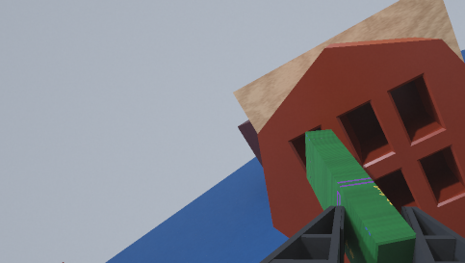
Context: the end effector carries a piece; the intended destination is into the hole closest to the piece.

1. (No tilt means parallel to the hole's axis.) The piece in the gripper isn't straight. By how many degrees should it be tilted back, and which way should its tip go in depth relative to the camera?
3°, tip away from the camera

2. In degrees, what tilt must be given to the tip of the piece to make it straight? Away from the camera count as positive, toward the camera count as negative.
+3°

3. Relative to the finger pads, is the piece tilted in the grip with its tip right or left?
Left

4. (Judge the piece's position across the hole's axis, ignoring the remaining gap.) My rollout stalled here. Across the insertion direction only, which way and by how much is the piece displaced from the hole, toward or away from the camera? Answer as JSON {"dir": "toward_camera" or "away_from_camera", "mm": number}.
{"dir": "toward_camera", "mm": 5.5}

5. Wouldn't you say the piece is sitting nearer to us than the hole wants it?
Yes

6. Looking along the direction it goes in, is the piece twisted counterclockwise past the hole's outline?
No.

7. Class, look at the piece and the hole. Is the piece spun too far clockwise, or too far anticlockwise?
clockwise

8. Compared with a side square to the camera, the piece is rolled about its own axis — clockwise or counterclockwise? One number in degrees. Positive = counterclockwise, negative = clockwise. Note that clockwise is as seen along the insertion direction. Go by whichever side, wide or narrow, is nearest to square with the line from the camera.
-29

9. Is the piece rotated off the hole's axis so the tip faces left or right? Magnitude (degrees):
Left, 20°

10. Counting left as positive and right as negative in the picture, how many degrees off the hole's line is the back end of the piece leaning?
-20°
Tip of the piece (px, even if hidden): (318, 153)
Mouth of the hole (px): (318, 158)
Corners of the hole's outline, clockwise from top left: (290, 142), (319, 127), (344, 174), (316, 187)
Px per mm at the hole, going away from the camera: 2.2
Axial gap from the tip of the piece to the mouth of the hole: 9.7 mm
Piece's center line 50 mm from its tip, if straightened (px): (306, 206)
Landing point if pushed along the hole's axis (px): (319, 146)
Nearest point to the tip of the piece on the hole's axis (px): (316, 166)
